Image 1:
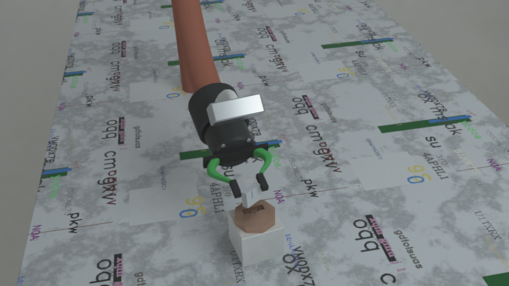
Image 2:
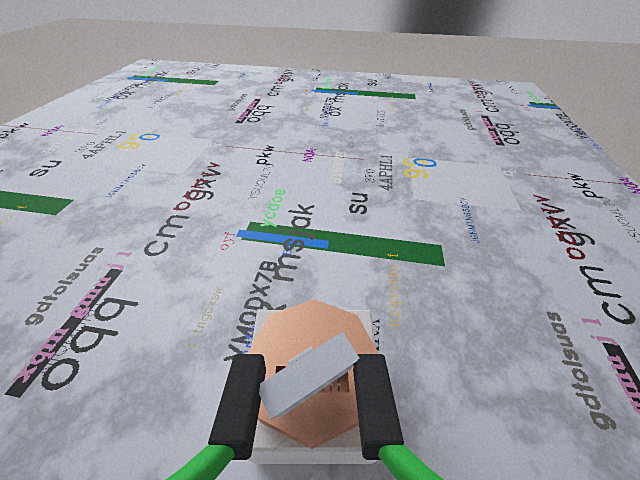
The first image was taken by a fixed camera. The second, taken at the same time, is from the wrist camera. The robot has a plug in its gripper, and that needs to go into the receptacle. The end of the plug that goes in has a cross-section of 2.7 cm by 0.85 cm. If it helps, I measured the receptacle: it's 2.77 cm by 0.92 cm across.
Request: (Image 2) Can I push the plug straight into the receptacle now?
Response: No. Tilt the plug's top 11 deg away from the camera, pivoting on its lower end. Turn it 31 deg clockwise, as seen from its top. Move the plug 3.0 mm away from the camera. Then guide it straight in.

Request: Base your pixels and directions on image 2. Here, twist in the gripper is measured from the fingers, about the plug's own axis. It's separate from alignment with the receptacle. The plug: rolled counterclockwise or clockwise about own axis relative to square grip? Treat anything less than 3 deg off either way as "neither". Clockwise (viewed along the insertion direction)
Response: counterclockwise
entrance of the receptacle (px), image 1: (253, 209)
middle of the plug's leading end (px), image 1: (252, 202)
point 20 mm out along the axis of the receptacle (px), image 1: (252, 197)
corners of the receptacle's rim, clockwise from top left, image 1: (241, 209), (262, 204), (264, 208), (244, 214)
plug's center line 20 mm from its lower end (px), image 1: (250, 188)
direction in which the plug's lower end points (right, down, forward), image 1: [0.08, 0.90, 0.42]
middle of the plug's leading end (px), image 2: (311, 380)
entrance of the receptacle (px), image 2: (311, 379)
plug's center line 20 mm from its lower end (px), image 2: (309, 372)
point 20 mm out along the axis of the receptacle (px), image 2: (310, 359)
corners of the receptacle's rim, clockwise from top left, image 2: (276, 366), (347, 366), (349, 392), (273, 392)
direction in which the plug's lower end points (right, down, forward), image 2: [0.00, 0.53, 0.85]
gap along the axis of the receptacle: 8.9 mm
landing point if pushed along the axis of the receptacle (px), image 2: (311, 387)
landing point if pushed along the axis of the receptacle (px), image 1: (252, 207)

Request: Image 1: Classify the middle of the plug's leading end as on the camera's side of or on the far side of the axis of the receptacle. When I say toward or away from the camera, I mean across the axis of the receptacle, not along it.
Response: far side

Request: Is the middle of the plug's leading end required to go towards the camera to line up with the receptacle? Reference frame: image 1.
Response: yes
